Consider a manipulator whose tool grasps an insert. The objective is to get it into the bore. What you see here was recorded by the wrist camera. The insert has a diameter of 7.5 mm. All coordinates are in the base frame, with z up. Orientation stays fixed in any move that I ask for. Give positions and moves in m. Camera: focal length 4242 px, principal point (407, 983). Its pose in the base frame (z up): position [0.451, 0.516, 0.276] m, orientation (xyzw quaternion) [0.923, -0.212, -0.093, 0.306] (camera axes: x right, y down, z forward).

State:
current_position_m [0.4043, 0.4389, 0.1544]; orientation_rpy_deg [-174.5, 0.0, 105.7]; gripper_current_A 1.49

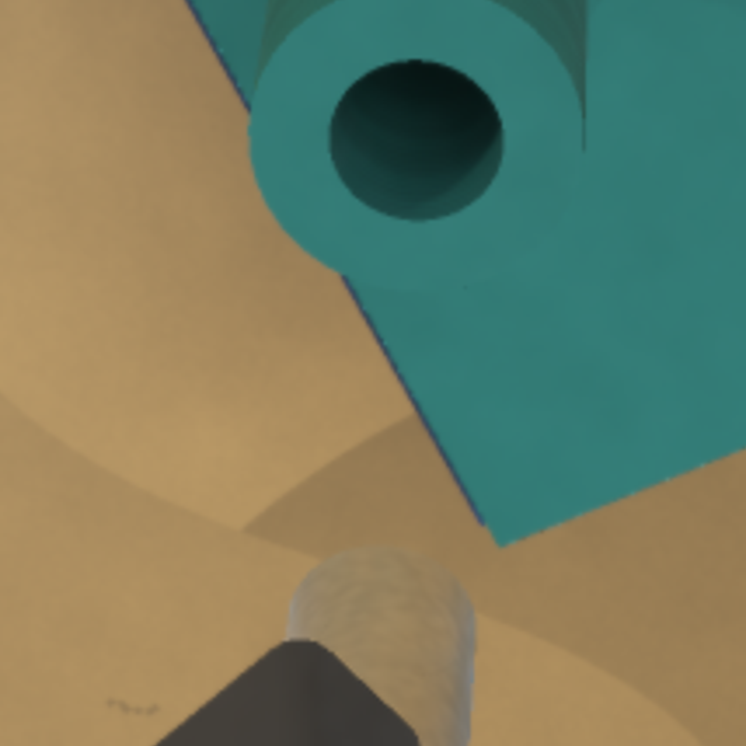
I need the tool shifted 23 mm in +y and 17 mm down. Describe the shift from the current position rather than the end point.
[0.0000, 0.0230, -0.0170]

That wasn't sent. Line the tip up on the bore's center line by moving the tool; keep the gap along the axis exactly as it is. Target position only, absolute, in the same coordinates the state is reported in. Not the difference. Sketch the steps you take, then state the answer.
Now at [0.4043, 0.4389, 0.1544]
Move by [-0.0002, 0.0004, 0.0000]
x: 0.4043 - 0.0002 = 0.4041
y: 0.4389 + 0.0004 = 0.4393
z: 0.1544 + 0.0000 = 0.1544
Answer: [0.4041, 0.4393, 0.1544]
